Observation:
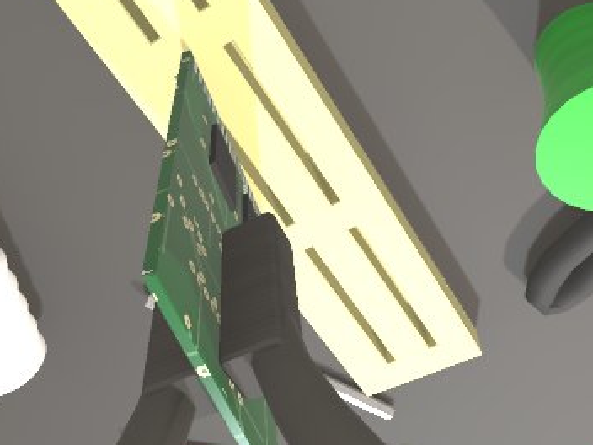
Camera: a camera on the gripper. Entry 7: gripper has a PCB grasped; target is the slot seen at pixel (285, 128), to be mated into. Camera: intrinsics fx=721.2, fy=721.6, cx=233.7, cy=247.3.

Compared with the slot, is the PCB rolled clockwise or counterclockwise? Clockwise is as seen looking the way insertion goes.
clockwise
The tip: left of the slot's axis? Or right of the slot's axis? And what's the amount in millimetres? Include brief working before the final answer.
Tip at [226, 142], slot at [285, 128]
Gap along the axis ≈ 0.4 mm
Pushed straight in, it lands at [226, 141]
Its miss has a component of 57.1 px left
Scale that way ≈ 5.57 px/mm
Offset = 57.1 / 5.57 = 10.3 mm
=> 10.3 mm left
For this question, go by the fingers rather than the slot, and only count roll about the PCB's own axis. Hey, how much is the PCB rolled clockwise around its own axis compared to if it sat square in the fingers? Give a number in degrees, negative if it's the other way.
+7
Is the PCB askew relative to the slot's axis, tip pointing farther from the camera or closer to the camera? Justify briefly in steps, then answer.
If it were straight, the PCB would be seen about 29° from end-on
It's seen about 26° from end-on
Its tail end leans 29 - 26 = 3° closer to the camera, so its tip points farther from the camera
=> farther
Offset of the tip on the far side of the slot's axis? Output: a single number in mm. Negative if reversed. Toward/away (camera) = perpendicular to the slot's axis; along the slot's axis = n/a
+3.7
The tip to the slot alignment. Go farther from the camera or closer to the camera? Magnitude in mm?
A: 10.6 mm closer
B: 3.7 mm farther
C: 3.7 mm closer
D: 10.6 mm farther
C
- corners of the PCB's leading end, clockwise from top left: [181, 52], [190, 49], [264, 220], [256, 223]
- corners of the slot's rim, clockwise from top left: [222, 46], [232, 40], [340, 200], [330, 205]
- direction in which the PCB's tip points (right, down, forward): [0.00, -0.57, 0.82]
